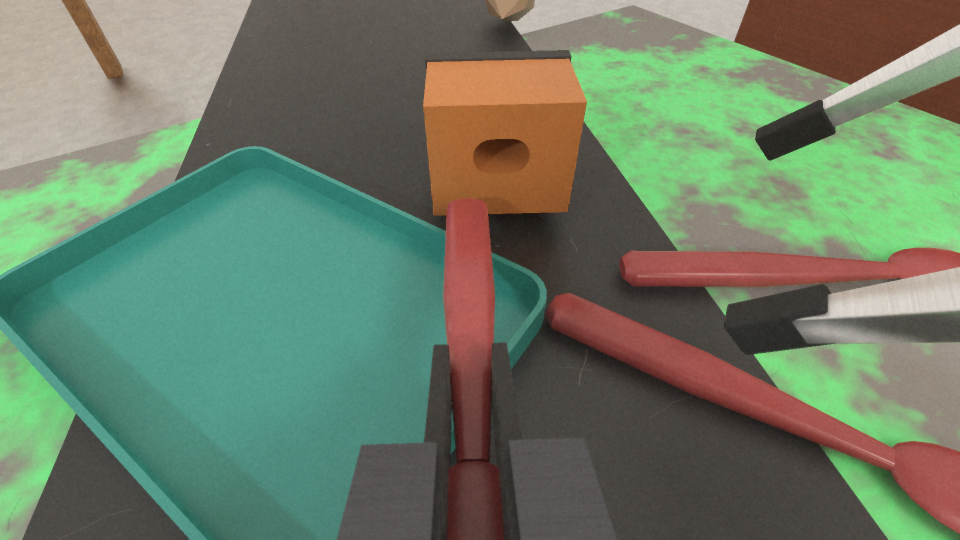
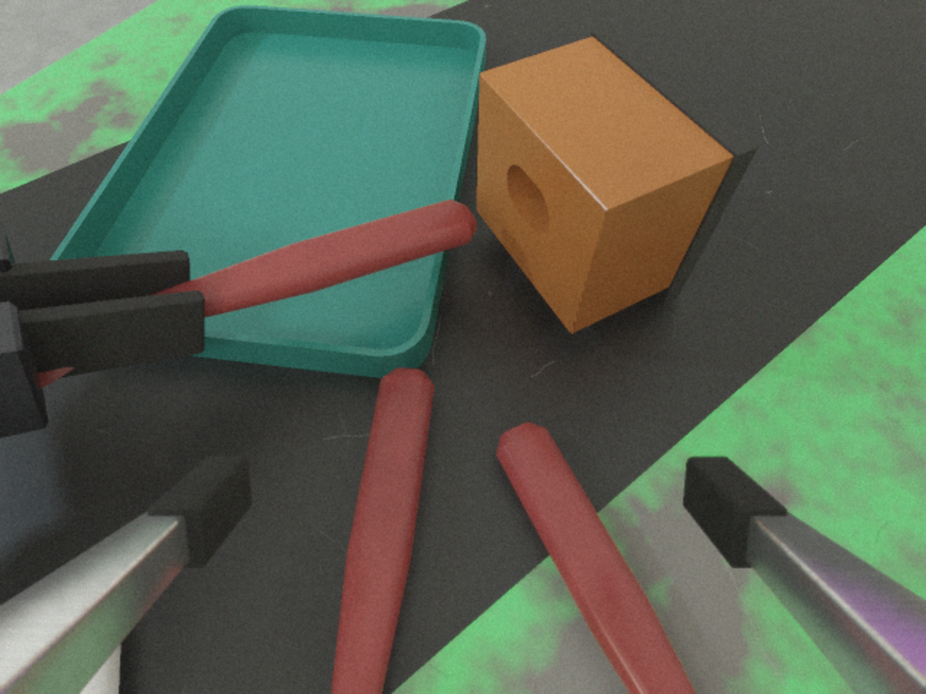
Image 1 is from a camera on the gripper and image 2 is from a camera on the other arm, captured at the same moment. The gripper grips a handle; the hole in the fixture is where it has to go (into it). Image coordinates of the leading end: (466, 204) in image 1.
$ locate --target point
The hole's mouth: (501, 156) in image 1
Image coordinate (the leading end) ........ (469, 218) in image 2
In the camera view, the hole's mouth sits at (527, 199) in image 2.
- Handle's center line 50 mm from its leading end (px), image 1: (468, 284)
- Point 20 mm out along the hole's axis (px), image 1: (505, 186)
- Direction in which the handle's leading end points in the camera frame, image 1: [-0.02, -0.63, 0.78]
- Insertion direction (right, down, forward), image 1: [-0.03, -0.72, 0.70]
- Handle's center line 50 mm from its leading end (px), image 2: (322, 261)
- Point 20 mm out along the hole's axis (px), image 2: (468, 223)
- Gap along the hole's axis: 12 mm
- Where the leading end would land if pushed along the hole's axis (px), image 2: (499, 206)
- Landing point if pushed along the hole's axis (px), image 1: (466, 187)
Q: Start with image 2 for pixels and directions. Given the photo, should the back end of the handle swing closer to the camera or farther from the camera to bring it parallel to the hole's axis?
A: Farther
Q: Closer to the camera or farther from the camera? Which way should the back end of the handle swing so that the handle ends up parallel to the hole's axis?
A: Farther
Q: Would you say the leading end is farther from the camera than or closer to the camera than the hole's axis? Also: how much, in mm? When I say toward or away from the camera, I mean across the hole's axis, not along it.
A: Farther, 21 mm
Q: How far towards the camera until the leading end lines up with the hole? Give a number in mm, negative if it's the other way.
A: +21
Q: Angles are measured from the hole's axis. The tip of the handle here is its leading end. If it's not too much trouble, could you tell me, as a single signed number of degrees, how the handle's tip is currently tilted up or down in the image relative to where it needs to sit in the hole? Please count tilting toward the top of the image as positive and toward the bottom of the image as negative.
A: -4°
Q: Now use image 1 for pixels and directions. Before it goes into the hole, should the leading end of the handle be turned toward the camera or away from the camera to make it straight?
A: toward
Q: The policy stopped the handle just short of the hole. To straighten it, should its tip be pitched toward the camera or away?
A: Its tip should be pitched toward the camera.
